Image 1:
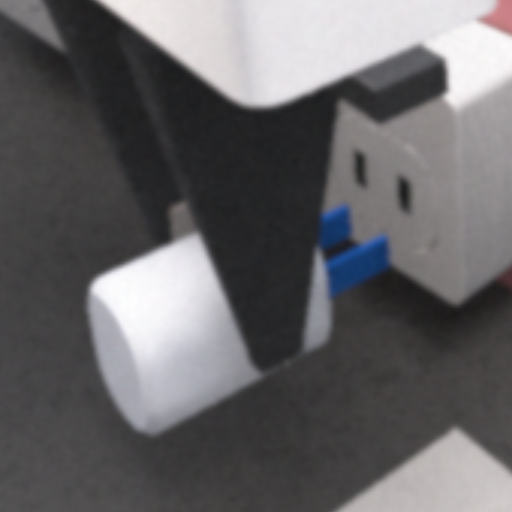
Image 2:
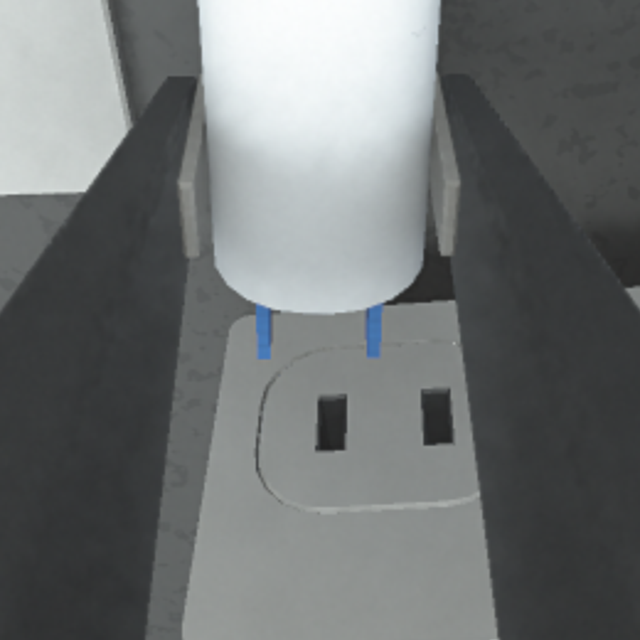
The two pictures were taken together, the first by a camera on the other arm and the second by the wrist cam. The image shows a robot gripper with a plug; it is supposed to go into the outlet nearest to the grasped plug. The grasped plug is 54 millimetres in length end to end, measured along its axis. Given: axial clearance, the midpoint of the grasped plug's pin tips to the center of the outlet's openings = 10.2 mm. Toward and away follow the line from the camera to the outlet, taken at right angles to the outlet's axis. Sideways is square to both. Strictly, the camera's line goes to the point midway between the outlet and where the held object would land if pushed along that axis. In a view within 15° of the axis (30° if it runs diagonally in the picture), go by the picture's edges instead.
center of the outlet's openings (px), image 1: (381, 181)
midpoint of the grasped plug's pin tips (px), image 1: (368, 233)
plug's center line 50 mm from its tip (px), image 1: (136, 351)
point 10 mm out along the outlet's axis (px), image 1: (345, 204)
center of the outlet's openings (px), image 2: (384, 418)
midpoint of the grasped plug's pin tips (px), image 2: (318, 341)
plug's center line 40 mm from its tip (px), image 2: (319, 45)
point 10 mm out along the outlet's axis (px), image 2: (375, 359)
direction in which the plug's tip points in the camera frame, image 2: [-0.01, 0.87, 0.49]
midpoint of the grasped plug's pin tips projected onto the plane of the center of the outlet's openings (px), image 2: (329, 400)
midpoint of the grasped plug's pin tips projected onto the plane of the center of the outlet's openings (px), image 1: (406, 210)

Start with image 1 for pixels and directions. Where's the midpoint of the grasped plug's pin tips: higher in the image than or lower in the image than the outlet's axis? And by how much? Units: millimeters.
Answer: lower, 7 mm

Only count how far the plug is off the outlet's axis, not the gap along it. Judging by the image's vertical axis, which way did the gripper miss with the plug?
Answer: Down

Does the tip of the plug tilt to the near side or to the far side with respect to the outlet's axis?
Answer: near side

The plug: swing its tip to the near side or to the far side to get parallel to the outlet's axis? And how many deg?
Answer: far side, 6°

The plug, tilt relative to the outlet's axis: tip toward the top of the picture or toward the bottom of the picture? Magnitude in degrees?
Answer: down, 5°

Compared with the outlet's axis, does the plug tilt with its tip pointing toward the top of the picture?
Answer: no

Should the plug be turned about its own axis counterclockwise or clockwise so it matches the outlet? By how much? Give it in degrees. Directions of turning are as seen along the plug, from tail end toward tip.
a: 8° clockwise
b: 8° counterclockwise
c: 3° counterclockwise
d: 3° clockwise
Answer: d

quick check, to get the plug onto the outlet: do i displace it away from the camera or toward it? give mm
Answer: away from the camera, 2 mm
